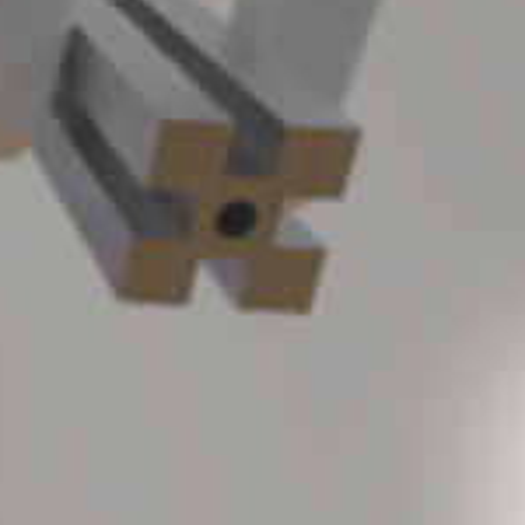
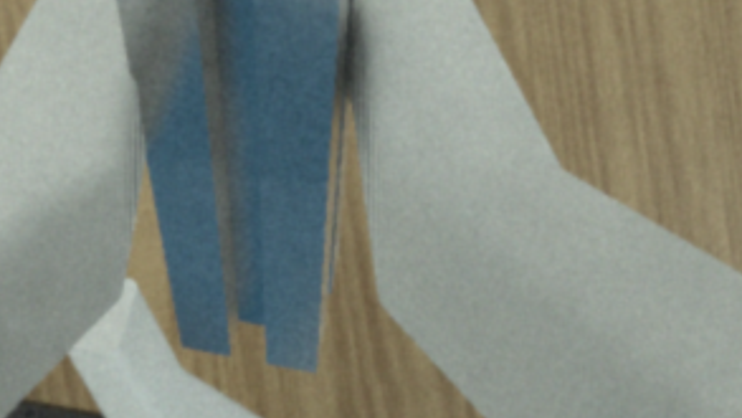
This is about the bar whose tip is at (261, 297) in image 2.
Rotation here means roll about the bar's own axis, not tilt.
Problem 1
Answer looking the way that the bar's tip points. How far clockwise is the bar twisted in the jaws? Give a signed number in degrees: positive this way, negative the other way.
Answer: 11

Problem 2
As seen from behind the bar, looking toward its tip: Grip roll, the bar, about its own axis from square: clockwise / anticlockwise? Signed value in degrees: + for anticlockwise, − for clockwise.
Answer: -11
